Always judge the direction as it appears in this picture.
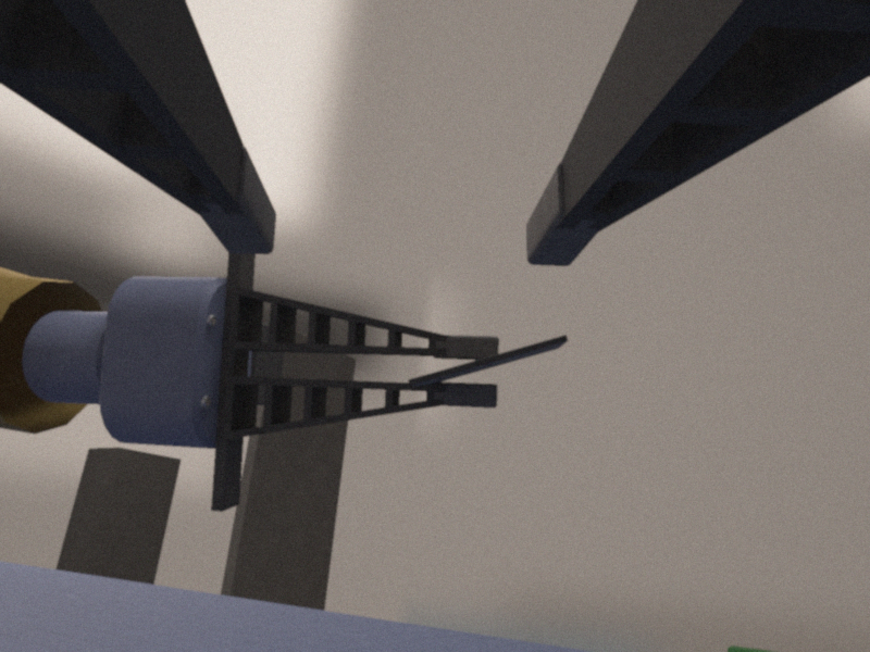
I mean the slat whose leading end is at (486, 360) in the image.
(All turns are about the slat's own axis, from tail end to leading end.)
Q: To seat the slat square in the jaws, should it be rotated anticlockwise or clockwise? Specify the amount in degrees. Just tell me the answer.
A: clockwise, 18°
